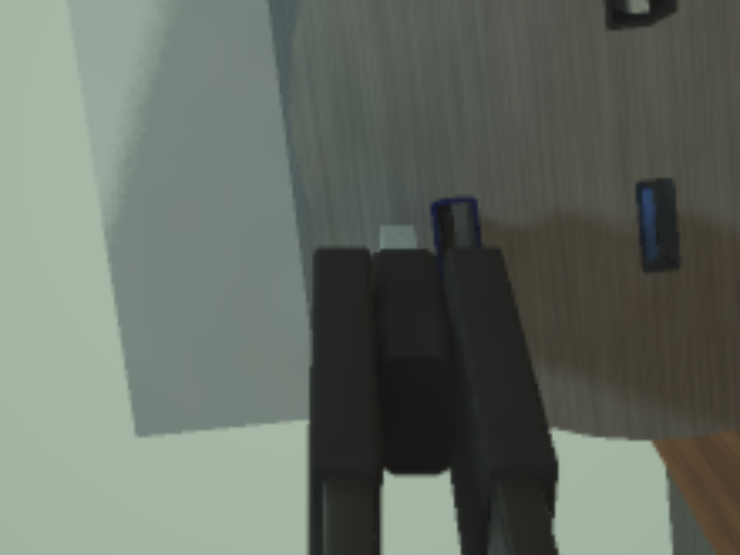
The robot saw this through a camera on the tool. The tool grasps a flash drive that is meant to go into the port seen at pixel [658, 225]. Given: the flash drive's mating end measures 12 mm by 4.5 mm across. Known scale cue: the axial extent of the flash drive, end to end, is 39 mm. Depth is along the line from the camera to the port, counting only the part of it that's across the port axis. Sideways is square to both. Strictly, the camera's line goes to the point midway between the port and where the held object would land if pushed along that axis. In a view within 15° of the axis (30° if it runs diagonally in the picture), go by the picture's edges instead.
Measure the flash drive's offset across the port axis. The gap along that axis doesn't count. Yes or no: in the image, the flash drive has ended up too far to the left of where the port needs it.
Yes

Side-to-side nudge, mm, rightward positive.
32 mm

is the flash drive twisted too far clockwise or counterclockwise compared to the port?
clockwise

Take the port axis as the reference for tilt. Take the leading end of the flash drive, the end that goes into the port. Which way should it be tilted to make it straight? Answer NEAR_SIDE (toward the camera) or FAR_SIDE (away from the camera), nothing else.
FAR_SIDE
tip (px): (396, 269)
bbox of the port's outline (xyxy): [634, 177, 681, 274]
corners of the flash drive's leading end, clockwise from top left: (379, 224), (415, 224), (413, 312), (378, 312)
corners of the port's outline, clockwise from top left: (634, 181), (674, 177), (681, 269), (642, 274)
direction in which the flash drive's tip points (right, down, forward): [0.00, -0.27, 0.96]
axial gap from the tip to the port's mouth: 8 mm
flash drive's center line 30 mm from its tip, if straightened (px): (405, 348)
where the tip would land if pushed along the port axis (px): (394, 252)
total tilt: 6 degrees
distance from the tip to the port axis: 35 mm
